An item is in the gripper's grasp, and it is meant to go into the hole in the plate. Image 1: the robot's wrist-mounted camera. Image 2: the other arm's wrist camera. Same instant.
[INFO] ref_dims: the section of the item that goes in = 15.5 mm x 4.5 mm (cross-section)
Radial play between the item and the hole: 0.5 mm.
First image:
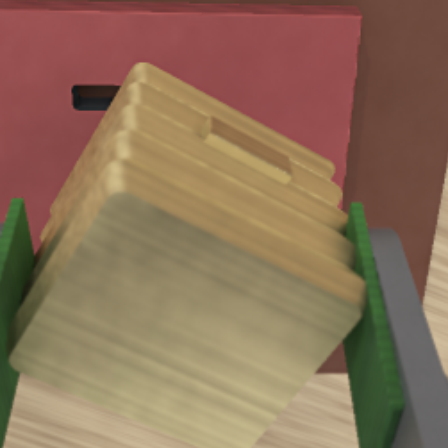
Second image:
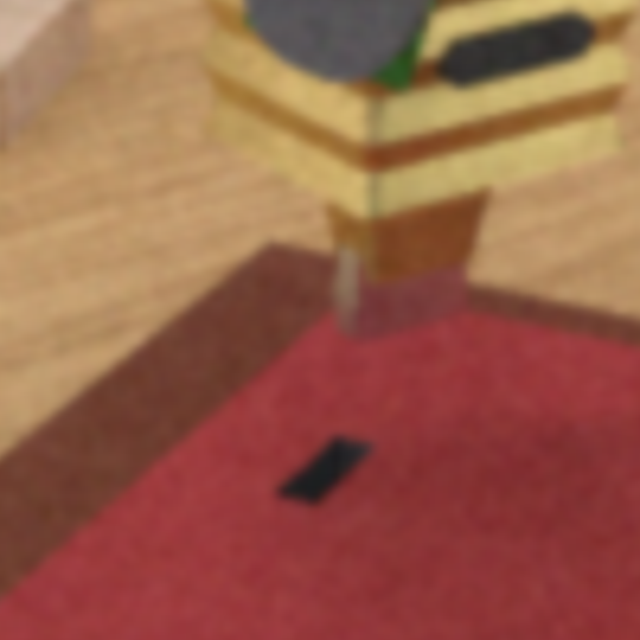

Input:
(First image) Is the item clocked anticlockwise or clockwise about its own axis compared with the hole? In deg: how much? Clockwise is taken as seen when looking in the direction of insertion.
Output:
clockwise, 29 degrees

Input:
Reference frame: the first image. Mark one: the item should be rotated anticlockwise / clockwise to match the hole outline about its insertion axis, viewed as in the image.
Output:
anticlockwise

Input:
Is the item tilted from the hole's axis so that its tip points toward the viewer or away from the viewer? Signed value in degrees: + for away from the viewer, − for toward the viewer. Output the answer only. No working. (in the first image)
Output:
1

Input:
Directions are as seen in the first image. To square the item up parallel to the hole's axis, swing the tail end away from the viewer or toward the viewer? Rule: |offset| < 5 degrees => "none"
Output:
none

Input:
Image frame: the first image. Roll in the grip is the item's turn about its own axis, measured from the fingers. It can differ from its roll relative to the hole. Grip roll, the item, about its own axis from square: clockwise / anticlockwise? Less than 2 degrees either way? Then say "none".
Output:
clockwise
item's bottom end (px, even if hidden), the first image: [194, 131]
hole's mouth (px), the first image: [114, 98]
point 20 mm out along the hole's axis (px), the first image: [100, 146]
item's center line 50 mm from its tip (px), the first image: [183, 312]
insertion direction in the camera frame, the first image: [0.00, -0.43, 0.90]
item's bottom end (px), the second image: [400, 321]
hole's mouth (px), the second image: [326, 469]
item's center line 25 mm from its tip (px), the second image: [413, 100]
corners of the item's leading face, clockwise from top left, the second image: [336, 330], [441, 300], [464, 313], [359, 344]
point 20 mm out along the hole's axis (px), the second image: [335, 299]
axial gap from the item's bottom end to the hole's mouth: 11.4 mm
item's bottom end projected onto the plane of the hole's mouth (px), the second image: [394, 415]
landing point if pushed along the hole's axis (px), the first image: [195, 104]
